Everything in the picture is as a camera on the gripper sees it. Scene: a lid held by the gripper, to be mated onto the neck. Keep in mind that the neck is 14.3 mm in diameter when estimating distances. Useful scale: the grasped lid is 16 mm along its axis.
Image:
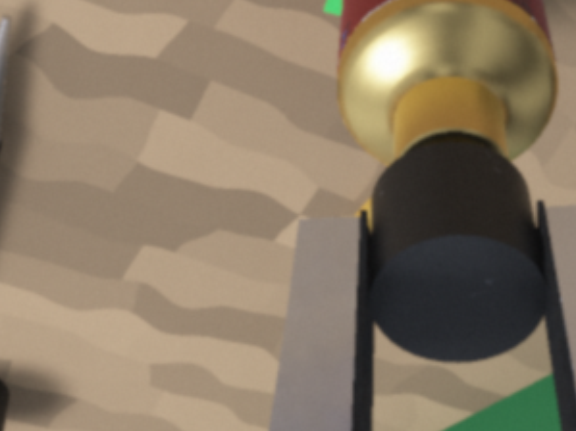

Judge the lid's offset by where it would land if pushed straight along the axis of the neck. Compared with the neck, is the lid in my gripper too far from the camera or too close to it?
It's too close to the camera.
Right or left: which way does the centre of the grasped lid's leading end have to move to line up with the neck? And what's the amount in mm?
0.5 mm right
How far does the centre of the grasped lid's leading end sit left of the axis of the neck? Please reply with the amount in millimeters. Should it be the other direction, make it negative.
0.5
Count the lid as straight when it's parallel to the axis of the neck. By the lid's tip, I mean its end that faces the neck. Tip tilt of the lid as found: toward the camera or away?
As found, the tip is tilted 2° away from the camera.
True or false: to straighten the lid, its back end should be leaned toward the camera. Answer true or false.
false
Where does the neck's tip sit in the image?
[452, 174]
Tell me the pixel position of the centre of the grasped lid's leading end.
[449, 204]
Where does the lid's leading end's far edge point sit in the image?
[453, 262]
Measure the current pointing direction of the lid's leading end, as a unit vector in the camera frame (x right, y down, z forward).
[0.05, -0.56, 0.83]
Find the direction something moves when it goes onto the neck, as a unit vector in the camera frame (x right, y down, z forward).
[0.06, -0.58, 0.81]
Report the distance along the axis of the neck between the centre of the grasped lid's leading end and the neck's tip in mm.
7.2 mm
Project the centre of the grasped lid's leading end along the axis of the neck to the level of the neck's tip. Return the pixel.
[447, 165]
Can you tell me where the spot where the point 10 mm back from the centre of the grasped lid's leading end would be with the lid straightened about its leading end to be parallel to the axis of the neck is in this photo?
[453, 264]
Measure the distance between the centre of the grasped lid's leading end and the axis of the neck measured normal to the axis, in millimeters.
1.6
